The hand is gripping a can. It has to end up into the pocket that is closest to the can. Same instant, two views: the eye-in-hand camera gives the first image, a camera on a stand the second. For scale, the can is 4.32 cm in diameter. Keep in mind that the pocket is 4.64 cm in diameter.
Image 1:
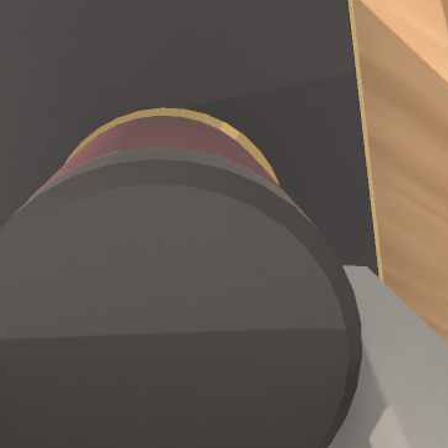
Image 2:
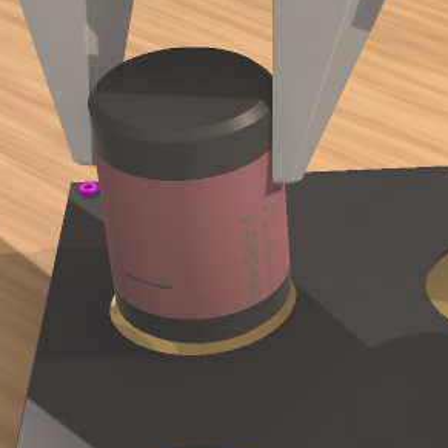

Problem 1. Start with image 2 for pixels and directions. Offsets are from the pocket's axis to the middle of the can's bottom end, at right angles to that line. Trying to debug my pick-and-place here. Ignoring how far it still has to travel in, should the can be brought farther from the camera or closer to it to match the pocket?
Farther
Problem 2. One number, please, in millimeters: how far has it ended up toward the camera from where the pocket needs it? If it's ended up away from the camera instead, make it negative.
+1 mm
